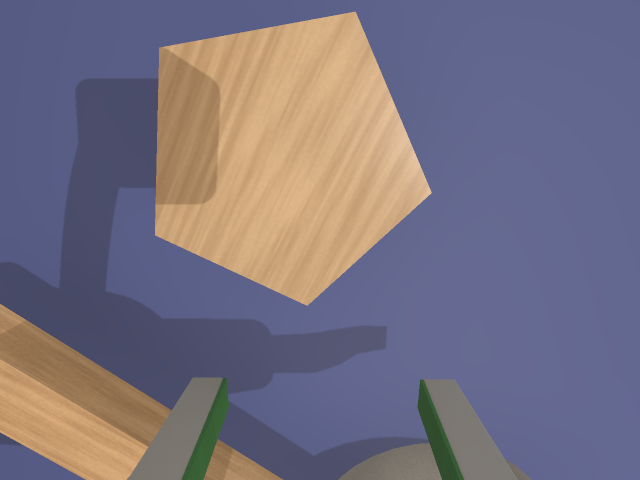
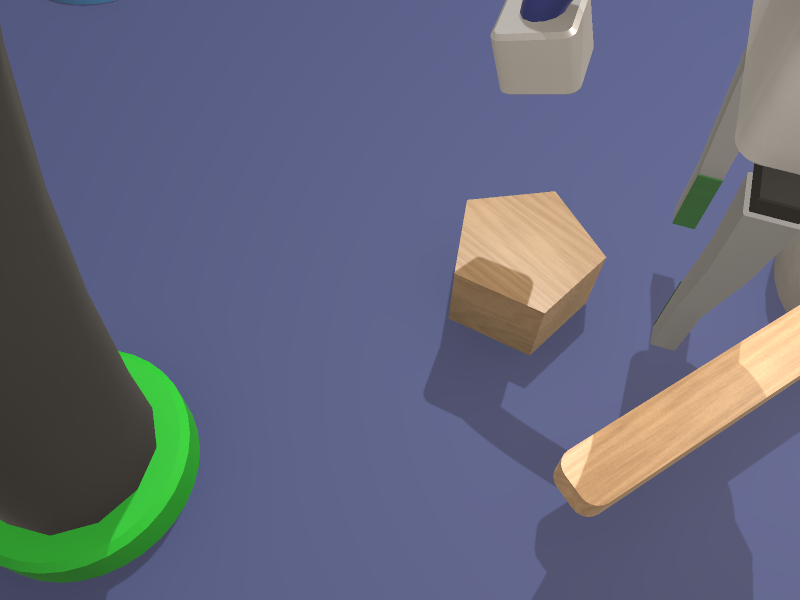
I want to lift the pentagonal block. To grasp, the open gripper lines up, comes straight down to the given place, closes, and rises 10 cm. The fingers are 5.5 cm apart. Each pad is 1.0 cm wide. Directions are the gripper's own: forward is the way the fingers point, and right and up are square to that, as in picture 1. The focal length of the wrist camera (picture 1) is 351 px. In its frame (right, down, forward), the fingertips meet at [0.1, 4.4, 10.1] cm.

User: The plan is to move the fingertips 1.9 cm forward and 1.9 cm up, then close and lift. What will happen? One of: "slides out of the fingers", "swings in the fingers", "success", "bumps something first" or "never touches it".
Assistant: never touches it
